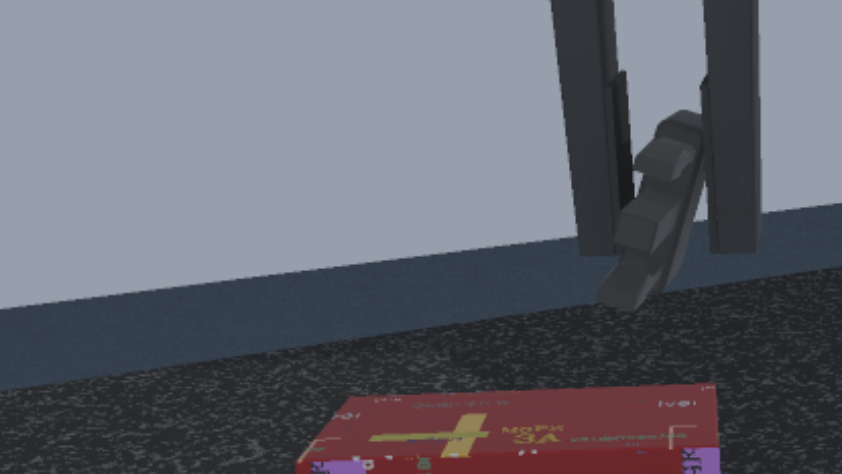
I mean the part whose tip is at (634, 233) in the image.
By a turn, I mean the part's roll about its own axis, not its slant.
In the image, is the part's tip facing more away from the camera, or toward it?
Toward

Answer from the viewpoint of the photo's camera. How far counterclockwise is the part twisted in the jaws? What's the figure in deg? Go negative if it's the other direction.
-18

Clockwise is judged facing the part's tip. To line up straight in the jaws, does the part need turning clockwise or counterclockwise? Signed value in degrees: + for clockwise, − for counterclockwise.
-18

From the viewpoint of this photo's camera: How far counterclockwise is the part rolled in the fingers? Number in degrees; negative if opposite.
-18

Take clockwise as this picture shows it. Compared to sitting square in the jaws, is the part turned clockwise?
Yes
